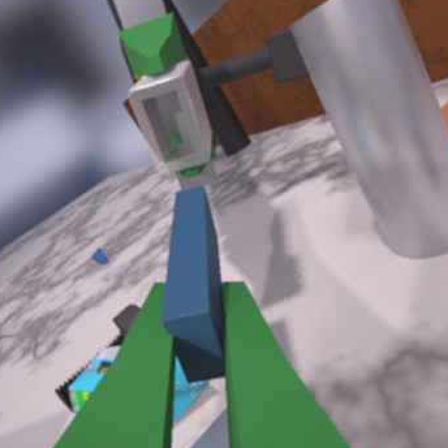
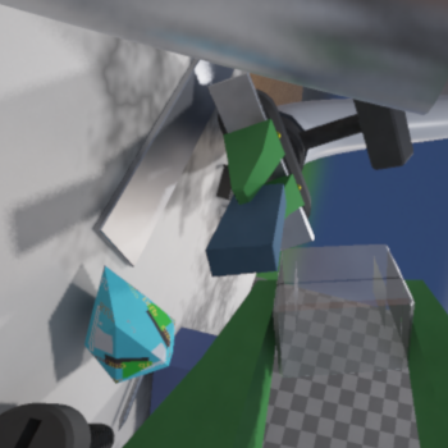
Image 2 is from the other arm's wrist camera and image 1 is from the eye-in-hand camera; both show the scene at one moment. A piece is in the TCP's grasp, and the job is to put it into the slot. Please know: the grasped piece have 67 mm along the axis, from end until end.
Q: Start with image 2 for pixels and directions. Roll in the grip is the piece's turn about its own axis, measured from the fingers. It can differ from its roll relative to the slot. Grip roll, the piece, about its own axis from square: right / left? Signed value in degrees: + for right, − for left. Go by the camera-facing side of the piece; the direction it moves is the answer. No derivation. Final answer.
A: 14

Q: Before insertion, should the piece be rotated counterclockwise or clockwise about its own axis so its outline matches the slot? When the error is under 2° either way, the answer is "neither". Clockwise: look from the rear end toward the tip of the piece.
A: Counterclockwise

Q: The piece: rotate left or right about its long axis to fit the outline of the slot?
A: Right

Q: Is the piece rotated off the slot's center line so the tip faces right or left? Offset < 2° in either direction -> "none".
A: none

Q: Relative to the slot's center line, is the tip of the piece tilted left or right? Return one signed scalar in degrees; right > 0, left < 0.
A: 1

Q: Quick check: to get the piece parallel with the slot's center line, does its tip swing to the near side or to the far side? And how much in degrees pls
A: 4° to the near side

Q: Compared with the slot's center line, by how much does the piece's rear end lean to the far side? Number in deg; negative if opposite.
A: -4
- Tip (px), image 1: [197, 214]
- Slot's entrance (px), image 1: [169, 128]
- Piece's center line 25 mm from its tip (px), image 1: [197, 251]
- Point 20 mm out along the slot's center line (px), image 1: [162, 147]
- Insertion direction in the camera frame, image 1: [0.04, -0.54, 0.84]
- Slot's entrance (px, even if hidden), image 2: [335, 276]
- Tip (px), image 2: [241, 261]
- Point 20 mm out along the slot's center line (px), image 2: [331, 250]
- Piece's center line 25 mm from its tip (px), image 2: [251, 230]
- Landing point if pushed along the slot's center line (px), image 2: [236, 276]
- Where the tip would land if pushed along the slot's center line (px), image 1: [199, 201]
